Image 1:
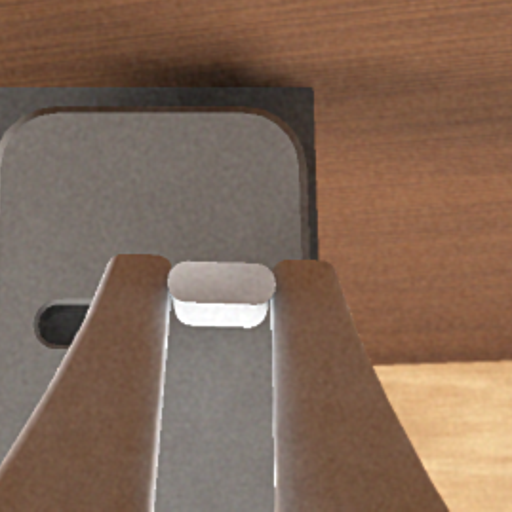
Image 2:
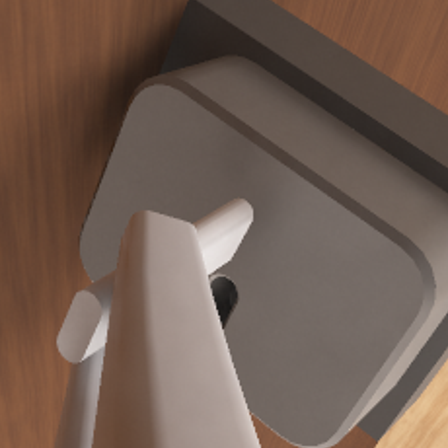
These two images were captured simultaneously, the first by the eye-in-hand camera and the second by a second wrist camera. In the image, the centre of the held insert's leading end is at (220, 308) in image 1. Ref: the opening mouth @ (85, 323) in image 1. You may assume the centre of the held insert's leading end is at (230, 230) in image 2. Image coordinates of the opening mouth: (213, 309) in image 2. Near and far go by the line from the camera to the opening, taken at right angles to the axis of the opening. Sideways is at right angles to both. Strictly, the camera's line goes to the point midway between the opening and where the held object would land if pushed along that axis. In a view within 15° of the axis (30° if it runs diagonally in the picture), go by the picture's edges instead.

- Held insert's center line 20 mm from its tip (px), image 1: (221, 292)
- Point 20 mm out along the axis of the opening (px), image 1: (79, 305)
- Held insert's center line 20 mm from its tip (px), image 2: (139, 289)
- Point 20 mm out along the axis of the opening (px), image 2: (128, 363)
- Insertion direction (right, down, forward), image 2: [0.58, -0.36, 0.73]
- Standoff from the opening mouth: 4.7 mm
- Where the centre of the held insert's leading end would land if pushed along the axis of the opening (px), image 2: (249, 220)
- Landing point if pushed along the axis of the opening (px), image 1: (218, 312)
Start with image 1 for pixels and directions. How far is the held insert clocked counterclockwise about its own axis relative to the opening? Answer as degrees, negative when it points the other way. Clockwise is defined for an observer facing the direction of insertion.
-2
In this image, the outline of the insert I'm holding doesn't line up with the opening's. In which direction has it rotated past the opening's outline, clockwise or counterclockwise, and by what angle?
Clockwise, 2°.
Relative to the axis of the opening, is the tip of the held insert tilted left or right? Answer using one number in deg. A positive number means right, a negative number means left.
+2
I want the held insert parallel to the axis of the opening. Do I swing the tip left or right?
Left
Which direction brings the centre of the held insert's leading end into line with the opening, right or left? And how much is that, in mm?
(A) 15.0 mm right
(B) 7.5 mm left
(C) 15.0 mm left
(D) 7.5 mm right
C
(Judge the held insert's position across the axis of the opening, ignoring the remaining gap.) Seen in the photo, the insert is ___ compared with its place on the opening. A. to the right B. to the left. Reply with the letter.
A
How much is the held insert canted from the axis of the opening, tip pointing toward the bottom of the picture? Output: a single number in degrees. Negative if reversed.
-1
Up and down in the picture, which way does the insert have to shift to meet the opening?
Down
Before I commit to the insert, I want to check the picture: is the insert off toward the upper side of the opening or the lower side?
It's off toward the upper side in the picture.
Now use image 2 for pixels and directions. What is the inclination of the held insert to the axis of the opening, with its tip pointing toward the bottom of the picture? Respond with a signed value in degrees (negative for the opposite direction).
-2
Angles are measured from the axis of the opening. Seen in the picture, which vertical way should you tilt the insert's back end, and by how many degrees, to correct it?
Up, 2°
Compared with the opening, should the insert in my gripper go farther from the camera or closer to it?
It should go farther from the camera.
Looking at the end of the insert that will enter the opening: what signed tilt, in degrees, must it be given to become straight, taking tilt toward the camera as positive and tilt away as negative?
-2°
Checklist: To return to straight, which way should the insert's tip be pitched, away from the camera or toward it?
The tip should be pitched 2° away from the camera.
